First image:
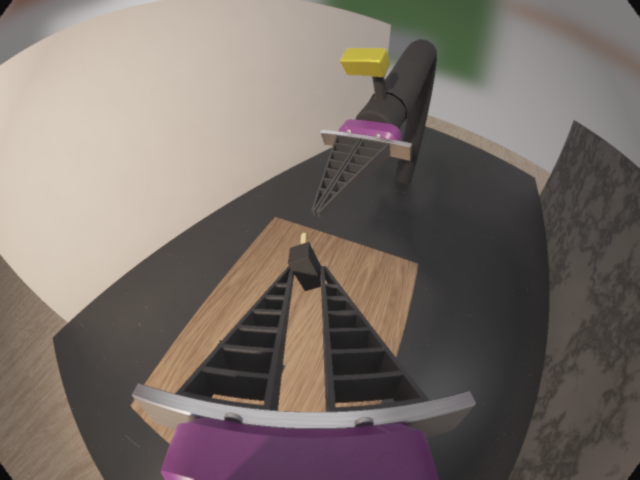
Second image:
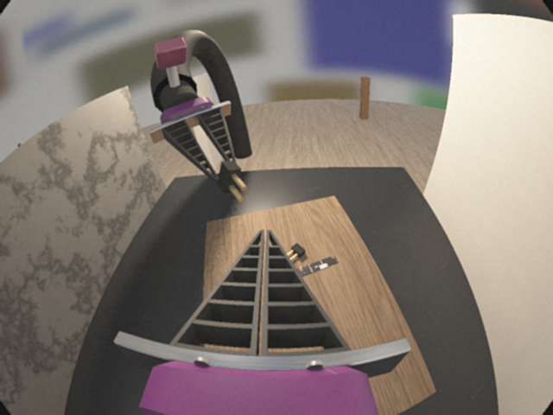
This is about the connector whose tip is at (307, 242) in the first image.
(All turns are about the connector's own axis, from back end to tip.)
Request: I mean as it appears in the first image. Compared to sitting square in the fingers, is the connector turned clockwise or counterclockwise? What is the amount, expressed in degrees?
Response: Counterclockwise, 23 degrees
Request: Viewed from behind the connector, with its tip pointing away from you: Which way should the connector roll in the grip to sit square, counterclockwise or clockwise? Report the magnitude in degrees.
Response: Clockwise, 23 degrees
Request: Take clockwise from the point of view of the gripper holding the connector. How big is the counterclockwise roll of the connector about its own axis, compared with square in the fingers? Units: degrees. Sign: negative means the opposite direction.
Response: +23
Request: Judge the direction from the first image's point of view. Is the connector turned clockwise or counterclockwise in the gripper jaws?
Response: Counterclockwise
